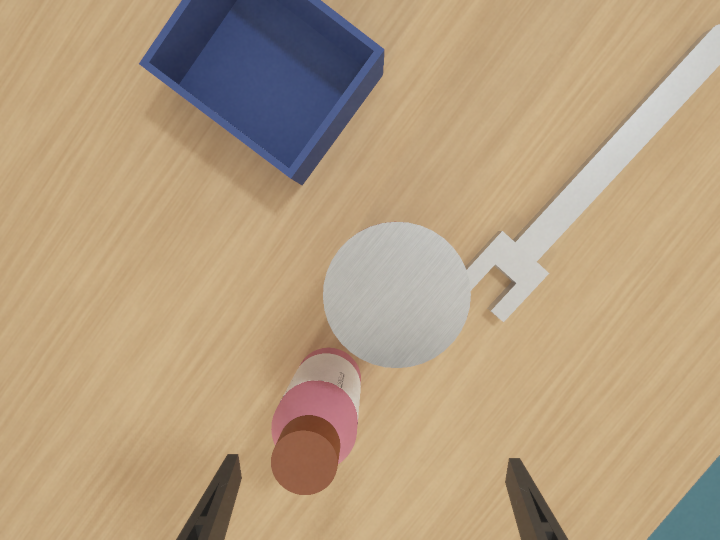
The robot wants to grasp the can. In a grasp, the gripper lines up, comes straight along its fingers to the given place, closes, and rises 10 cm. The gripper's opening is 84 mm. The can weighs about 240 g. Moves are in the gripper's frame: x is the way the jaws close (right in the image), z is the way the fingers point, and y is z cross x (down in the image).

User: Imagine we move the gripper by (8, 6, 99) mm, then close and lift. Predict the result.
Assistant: It slips out as the fingers close.

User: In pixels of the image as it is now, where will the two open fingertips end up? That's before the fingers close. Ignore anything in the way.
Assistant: (306, 321) and (473, 323)

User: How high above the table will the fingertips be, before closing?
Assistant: 65 mm

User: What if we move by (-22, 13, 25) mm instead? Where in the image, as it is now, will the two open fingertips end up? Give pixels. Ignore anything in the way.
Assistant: (202, 439) and (426, 442)

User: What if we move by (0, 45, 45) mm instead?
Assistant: (276, 461) and (469, 464)

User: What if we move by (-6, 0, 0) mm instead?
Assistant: (220, 465) and (486, 469)

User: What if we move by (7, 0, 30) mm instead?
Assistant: (277, 404) and (505, 406)

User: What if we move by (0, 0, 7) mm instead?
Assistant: (245, 450) and (501, 453)

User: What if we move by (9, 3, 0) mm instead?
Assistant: (269, 472) and (535, 476)

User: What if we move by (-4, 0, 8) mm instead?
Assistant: (235, 447) and (489, 450)

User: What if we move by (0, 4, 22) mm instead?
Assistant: (256, 426) and (490, 429)
